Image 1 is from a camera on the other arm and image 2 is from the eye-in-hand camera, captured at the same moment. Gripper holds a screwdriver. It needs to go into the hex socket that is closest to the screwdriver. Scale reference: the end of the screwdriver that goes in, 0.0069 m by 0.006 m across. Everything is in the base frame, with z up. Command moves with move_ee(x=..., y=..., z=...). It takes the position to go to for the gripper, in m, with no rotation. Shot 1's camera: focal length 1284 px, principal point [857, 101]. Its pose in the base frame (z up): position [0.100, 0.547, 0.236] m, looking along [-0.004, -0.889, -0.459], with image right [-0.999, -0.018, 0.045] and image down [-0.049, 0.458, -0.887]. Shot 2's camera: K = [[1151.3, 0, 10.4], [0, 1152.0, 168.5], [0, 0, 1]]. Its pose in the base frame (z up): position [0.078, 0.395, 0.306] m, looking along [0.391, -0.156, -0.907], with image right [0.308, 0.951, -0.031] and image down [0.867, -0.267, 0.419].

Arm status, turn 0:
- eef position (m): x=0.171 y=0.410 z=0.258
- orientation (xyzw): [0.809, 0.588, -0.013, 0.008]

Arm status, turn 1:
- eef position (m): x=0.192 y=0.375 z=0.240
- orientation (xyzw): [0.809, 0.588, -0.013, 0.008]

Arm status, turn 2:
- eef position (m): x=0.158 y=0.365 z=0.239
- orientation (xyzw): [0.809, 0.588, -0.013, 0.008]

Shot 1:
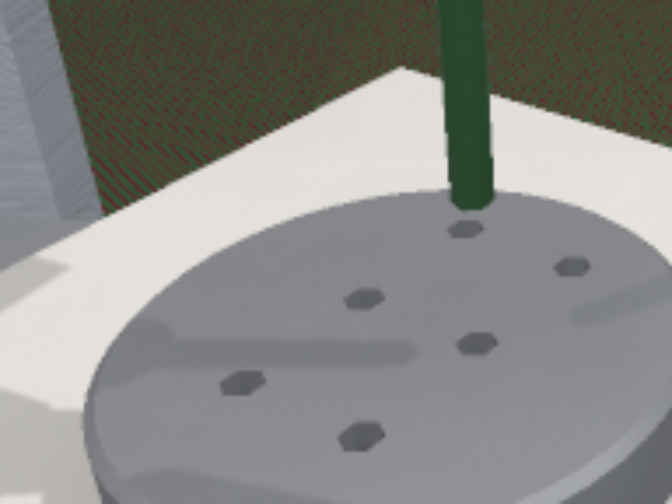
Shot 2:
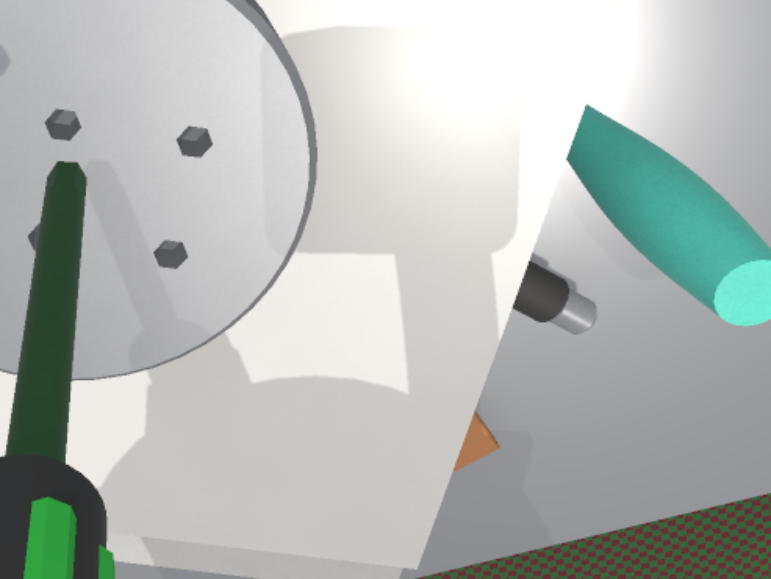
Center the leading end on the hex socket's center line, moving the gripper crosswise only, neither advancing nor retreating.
move_ee(x=0.160, y=0.364, z=0.239)
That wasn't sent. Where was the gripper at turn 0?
x=0.171 y=0.410 z=0.258
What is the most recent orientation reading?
[0.809, 0.588, -0.013, 0.008]
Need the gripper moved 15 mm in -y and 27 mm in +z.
move_ee(x=0.158, y=0.350, z=0.266)
